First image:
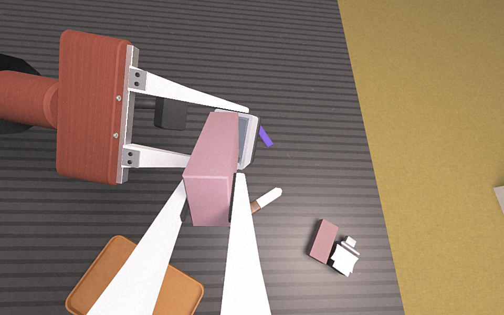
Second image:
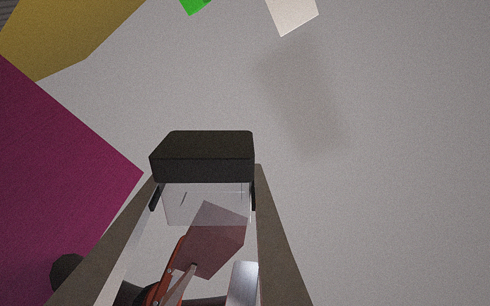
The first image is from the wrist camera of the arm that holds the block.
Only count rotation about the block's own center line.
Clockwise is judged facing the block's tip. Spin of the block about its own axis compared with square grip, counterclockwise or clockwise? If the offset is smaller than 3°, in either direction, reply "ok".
ok

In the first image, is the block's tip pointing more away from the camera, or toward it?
away
